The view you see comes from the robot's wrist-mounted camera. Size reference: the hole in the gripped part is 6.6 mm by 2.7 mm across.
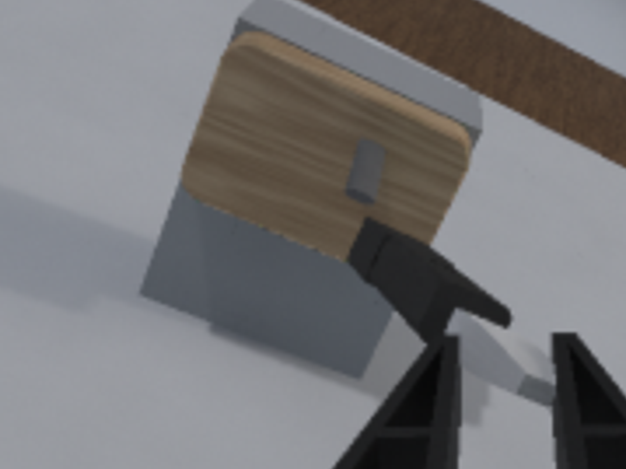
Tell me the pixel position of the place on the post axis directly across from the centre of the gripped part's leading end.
(350, 234)
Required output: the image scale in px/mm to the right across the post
5.5
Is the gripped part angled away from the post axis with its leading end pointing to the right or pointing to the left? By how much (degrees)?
Left, 13°
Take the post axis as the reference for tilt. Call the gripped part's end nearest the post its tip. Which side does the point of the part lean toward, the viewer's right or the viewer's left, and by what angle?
The viewer's left, 13°
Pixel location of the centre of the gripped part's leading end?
(387, 252)
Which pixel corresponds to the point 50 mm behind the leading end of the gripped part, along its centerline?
(467, 325)
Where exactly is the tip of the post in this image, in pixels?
(359, 196)
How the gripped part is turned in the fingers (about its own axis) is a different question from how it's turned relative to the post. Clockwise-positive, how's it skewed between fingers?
+28°
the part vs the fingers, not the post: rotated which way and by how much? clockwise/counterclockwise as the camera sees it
clockwise, 28°
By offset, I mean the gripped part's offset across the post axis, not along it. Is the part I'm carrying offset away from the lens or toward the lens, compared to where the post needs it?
It's offset away from the lens.
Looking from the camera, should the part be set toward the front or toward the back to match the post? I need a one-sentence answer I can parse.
It should be set toward the front.
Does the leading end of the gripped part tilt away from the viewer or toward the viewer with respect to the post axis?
Away
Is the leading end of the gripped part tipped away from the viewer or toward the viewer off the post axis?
Away
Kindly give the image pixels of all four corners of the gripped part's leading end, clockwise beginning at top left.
(365, 215), (429, 244), (409, 288), (344, 260)
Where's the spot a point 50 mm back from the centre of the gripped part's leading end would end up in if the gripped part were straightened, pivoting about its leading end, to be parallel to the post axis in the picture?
(361, 410)
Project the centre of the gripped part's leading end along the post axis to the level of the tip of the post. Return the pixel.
(394, 213)
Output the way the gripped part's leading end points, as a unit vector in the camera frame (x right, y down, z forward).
[-0.32, -0.26, 0.91]
